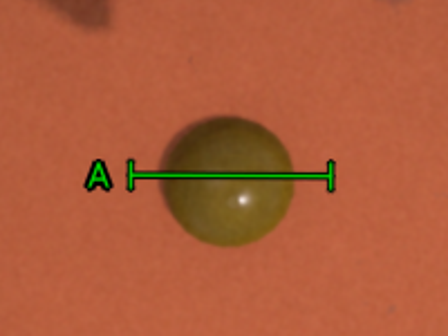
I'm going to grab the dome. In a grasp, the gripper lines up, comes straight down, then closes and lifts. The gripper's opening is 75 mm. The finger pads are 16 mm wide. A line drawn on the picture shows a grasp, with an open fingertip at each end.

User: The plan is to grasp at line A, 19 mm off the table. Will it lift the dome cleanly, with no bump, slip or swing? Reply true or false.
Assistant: false
